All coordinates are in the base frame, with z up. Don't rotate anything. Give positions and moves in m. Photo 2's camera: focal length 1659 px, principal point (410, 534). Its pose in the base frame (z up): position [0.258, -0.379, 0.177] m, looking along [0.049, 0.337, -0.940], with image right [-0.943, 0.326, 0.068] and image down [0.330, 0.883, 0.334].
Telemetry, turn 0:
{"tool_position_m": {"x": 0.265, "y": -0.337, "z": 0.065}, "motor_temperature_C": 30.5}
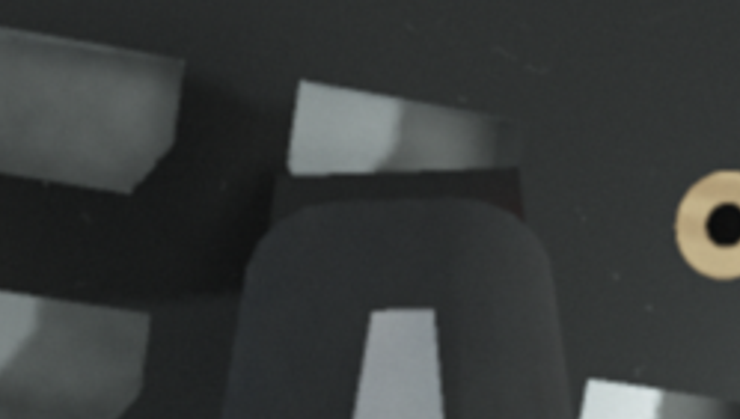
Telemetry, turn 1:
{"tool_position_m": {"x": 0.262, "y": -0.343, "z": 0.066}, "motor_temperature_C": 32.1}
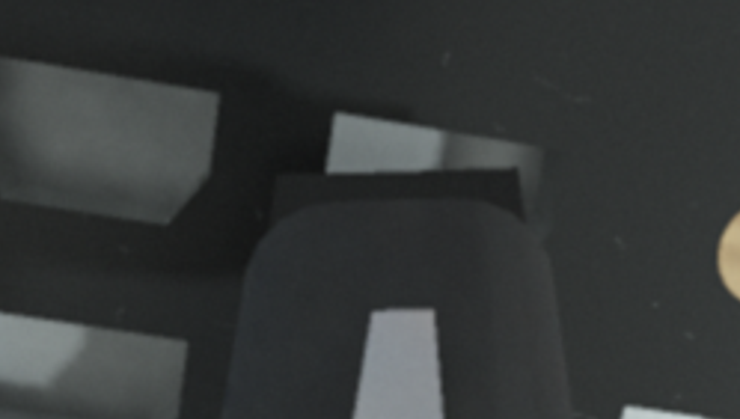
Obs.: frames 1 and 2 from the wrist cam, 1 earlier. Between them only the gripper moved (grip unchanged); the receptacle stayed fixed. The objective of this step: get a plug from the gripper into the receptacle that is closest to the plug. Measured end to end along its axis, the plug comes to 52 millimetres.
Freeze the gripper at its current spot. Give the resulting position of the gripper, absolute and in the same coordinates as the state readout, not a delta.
{"x": 0.262, "y": -0.343, "z": 0.066}

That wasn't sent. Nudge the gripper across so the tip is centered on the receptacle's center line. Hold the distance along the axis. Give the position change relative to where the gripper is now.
{"x": -0.005, "y": 0.000, "z": 0.000}

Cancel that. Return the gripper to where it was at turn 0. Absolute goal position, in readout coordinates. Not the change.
{"x": 0.265, "y": -0.337, "z": 0.065}
